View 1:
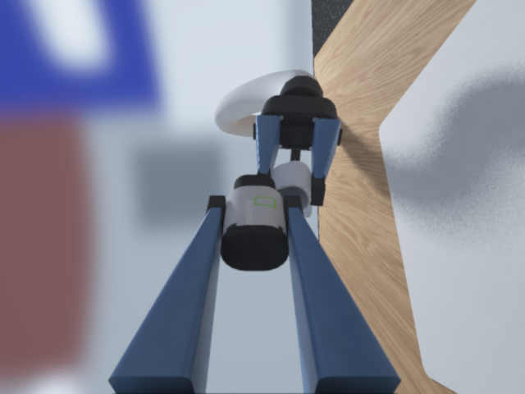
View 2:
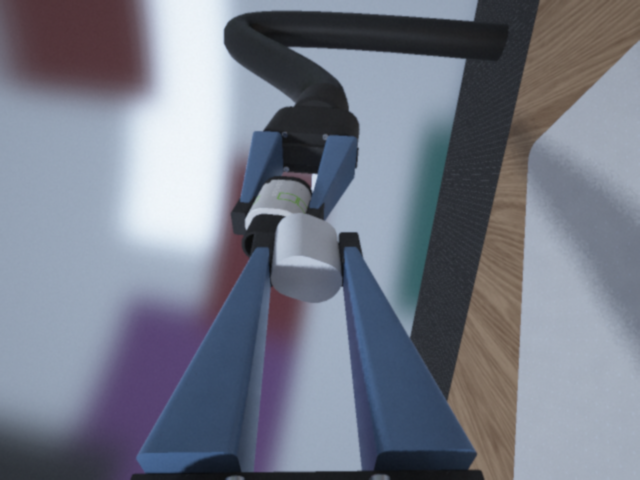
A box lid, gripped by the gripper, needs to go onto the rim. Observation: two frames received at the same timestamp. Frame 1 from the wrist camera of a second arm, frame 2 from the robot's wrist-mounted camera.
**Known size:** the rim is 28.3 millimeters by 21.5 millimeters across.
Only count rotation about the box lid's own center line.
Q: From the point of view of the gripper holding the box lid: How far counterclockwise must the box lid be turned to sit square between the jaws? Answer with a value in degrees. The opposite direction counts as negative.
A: 25
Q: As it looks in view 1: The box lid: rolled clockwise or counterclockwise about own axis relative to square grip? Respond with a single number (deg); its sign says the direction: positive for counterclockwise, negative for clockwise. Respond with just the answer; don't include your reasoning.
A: 25
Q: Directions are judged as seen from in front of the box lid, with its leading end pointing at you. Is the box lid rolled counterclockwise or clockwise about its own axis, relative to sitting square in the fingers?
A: counterclockwise
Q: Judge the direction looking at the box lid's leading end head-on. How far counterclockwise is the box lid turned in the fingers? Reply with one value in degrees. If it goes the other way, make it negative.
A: 25
